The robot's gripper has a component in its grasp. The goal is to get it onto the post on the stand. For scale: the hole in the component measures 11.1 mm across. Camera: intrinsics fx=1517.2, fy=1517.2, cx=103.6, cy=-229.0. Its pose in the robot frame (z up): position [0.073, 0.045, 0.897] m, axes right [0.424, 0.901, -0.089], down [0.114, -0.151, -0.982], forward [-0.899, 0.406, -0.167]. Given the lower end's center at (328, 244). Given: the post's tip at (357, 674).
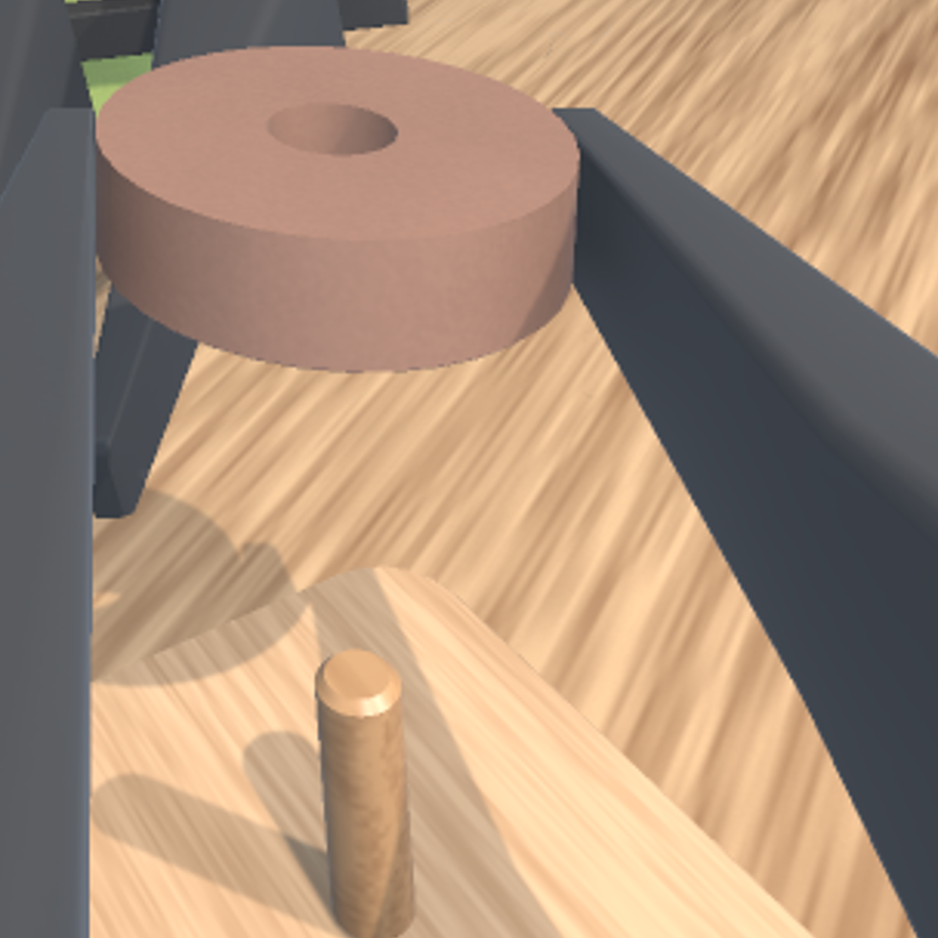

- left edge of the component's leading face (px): (96, 232)
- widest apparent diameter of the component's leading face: 476 px
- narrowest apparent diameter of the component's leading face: 223 px
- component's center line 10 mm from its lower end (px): (331, 135)
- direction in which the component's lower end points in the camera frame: [0.00, 0.99, 0.17]

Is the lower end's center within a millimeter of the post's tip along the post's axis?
no
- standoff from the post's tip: 44.9 mm
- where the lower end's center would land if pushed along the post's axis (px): (360, 700)
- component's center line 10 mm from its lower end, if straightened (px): (321, 135)

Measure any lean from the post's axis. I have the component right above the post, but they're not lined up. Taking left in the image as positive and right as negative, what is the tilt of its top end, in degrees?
-5°

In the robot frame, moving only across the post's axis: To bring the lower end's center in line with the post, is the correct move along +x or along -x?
-x

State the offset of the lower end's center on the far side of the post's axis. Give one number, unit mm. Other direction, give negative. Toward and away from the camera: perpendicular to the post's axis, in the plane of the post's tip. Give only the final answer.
-3.2

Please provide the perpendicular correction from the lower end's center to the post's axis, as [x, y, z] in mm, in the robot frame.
[-2.8, 1.5, 0.0]

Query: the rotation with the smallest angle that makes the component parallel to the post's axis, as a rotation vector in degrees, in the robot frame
[5, -2, 0]

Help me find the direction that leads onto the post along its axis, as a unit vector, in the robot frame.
[0.00, 0.00, -1.00]
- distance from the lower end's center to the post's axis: 3.2 mm
